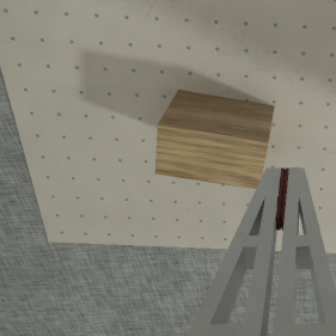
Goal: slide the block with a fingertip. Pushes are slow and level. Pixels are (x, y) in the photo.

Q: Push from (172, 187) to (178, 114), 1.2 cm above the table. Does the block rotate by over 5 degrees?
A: Yes.
